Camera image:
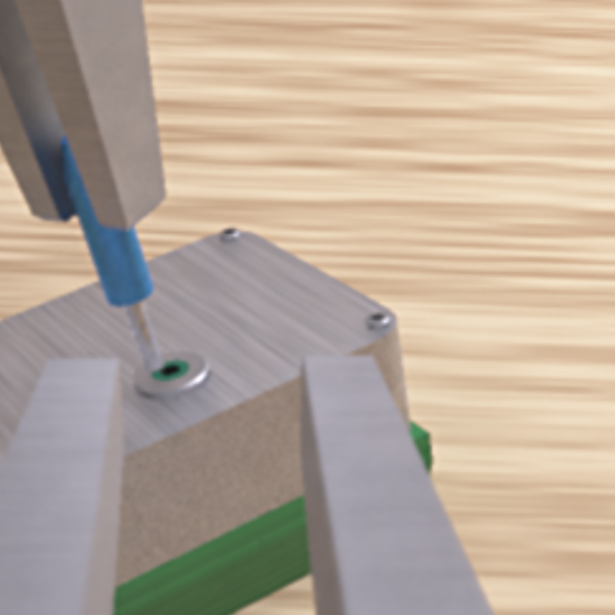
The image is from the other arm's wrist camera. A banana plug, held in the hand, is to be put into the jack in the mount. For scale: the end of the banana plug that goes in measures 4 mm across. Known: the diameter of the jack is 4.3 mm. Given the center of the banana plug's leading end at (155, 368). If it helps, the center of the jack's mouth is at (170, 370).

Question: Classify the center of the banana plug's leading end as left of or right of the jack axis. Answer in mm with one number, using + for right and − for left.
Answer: -2.8
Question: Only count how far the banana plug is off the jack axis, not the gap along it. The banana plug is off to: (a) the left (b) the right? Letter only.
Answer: a
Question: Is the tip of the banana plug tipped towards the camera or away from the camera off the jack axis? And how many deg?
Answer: Away, 2 degrees
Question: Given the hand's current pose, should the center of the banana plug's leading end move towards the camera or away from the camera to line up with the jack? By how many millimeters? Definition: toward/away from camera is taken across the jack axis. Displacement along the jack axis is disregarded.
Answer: Away, 1.6 mm
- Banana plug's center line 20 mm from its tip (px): (127, 284)
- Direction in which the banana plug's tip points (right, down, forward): [0.24, 0.79, 0.57]
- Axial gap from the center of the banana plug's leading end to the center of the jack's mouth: 2.3 mm
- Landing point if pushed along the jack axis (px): (157, 377)
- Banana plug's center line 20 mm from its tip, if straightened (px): (134, 280)
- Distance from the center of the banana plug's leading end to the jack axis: 3.3 mm
